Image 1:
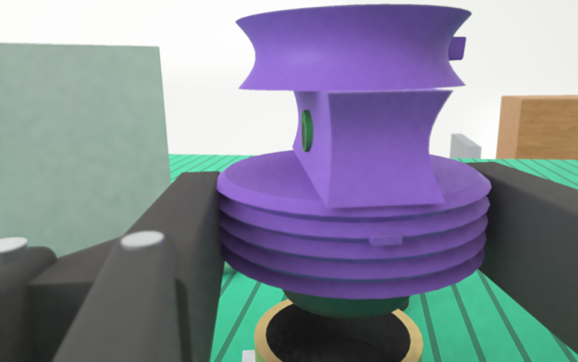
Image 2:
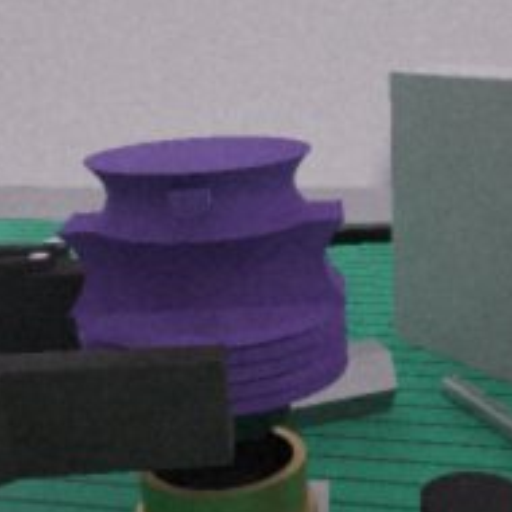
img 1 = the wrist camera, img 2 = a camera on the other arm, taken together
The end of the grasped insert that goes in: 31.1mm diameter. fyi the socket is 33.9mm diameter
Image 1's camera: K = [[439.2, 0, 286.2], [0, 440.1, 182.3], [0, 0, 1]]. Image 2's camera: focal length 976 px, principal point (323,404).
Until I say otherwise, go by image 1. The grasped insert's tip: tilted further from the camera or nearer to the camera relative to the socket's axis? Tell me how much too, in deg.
0.0°

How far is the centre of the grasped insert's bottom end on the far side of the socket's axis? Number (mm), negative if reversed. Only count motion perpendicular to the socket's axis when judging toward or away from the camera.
+1.8
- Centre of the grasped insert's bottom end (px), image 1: (345,285)
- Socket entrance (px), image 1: (336,331)
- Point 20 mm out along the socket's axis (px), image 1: (337,252)
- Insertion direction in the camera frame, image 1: [0.02, 0.97, 0.24]
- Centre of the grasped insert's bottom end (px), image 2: (223,415)
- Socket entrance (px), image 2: (222,455)
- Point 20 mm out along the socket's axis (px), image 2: (214,376)
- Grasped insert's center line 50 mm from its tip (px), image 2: (202,194)
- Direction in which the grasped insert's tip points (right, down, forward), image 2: [0.05, 0.92, 0.40]
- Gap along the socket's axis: 11.2 mm
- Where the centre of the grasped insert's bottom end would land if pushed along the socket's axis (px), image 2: (227,459)
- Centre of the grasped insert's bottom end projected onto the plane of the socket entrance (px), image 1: (344,327)

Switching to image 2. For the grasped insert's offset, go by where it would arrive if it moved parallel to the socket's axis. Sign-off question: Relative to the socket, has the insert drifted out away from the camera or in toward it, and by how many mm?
In toward the camera, 2.3 mm
